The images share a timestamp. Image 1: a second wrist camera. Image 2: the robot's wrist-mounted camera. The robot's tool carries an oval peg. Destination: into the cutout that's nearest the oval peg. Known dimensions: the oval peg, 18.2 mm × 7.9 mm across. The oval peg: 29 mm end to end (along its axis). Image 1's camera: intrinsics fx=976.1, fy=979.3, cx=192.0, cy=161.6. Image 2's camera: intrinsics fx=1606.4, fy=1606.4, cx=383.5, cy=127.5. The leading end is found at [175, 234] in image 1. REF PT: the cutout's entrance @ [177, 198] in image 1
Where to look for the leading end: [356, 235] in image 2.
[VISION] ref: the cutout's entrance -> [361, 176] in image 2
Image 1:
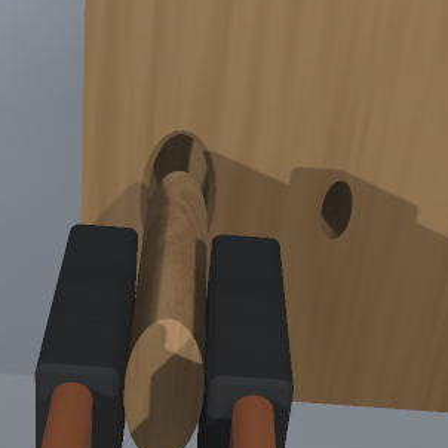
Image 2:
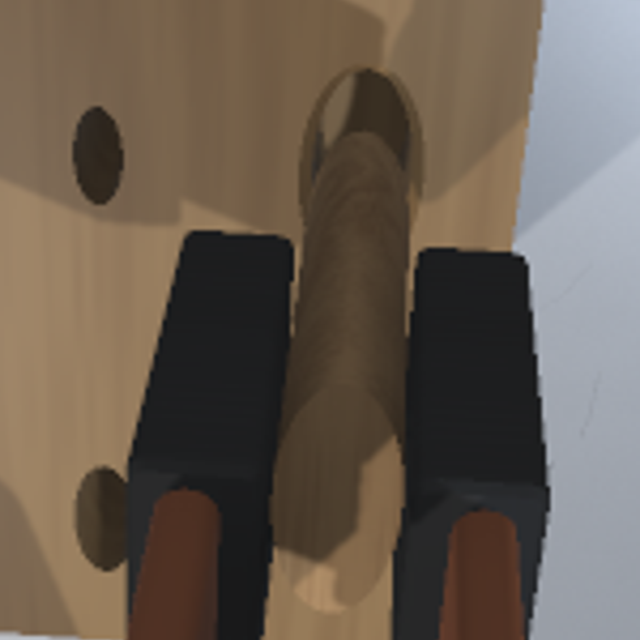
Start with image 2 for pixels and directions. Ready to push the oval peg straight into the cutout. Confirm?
Yes. It's lined up and straight, so slide it straight in.
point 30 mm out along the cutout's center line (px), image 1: [167, 344]
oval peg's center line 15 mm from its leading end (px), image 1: [170, 306]
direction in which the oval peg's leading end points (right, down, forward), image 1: [0.02, -0.47, 0.88]
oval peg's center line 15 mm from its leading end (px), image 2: [347, 357]
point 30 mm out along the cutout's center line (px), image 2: [343, 414]
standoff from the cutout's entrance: 9 mm
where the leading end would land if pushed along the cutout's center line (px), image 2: [361, 176]
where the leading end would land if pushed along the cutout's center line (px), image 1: [178, 198]
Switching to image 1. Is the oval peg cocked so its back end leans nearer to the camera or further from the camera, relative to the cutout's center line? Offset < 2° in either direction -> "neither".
neither
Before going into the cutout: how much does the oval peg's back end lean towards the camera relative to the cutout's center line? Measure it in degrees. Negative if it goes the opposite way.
1
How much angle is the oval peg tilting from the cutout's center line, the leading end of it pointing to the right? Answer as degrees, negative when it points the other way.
0
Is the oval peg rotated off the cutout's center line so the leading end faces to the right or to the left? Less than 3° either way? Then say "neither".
neither
